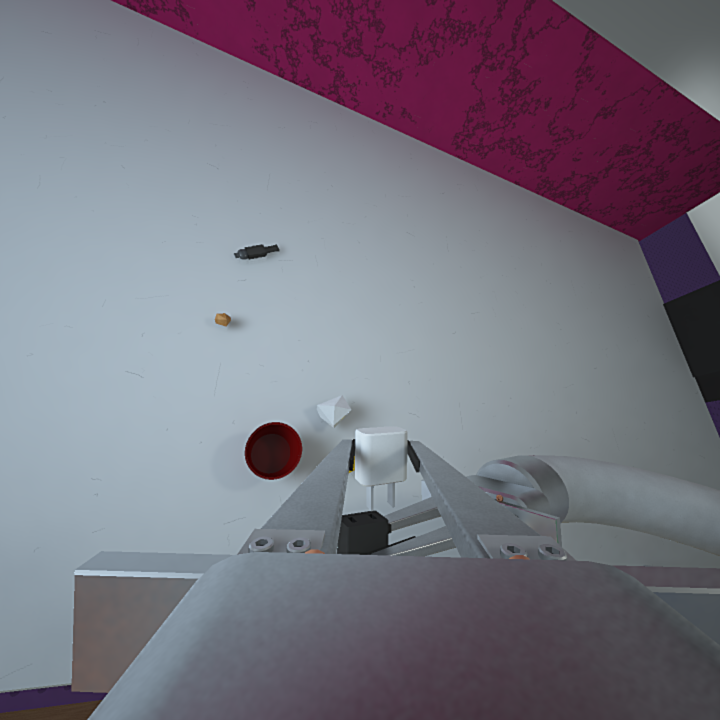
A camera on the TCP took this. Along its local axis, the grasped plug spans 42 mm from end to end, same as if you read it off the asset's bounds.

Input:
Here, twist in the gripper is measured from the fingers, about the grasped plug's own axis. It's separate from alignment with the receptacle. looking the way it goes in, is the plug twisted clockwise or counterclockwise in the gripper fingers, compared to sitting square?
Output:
counterclockwise

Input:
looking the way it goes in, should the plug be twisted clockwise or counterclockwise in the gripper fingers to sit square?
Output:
clockwise

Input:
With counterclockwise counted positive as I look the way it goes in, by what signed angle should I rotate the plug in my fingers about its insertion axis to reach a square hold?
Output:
-22°

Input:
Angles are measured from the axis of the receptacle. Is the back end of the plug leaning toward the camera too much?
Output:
Yes

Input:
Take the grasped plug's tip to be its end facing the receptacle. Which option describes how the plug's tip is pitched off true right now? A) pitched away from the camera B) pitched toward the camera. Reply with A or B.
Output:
A

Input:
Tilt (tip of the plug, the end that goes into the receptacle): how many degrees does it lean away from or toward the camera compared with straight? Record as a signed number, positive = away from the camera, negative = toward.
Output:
7°

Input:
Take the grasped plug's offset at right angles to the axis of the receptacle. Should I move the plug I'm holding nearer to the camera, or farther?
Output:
I should move it farther.

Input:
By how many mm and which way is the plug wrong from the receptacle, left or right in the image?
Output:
10 mm right

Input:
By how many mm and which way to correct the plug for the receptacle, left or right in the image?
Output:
10 mm left

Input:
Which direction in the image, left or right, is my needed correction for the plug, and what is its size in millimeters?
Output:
Left, 10 mm
